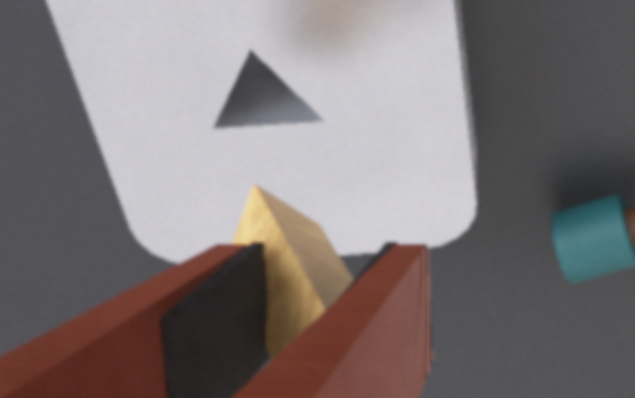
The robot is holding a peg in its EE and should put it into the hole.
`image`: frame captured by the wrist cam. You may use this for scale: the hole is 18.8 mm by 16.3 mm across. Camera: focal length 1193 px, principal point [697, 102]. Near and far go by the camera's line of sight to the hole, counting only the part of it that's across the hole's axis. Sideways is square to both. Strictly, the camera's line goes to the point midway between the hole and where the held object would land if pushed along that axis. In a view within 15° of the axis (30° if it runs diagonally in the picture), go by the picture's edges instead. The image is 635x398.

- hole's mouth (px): [263, 100]
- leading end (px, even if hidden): [265, 222]
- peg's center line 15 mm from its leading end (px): [299, 283]

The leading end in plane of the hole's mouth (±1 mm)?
no
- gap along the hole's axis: 25.2 mm
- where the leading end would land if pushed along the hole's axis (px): [285, 119]

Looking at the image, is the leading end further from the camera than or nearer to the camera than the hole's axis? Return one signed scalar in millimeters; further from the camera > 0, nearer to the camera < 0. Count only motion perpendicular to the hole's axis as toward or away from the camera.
3.3

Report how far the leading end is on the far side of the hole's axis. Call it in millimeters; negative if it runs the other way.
3.3

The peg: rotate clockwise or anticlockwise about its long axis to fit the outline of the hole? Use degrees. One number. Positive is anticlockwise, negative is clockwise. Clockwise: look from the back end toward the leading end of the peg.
-2

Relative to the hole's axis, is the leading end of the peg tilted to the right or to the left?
left

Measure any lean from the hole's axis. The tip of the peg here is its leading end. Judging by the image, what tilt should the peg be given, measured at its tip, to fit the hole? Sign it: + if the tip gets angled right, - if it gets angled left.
24°

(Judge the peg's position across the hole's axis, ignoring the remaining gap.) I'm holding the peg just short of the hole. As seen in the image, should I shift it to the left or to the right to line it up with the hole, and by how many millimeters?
To the left, 4.1 mm

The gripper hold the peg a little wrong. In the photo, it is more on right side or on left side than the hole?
Right side
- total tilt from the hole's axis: 26 degrees
